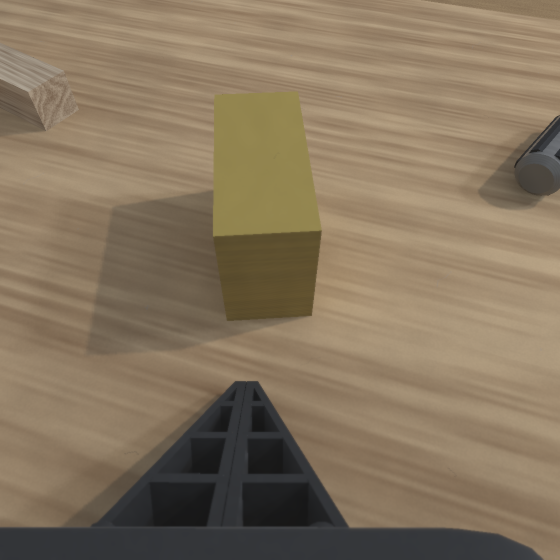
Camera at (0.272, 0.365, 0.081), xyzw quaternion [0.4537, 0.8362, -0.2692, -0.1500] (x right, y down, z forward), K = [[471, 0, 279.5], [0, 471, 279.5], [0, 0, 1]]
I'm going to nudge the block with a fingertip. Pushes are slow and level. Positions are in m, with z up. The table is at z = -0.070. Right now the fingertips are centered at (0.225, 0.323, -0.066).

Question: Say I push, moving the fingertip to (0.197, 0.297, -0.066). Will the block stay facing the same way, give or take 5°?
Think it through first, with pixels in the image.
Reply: The push goes from (246, 388) to (232, 294).
In the image, it goes mostly up.
The center of mass is at (262, 204). Projected to the push's height, it's at (263, 239).
The push's line passes left of the center of mass.
Pushing up, left of the center of mass, turns it clockwise.
Answer: No
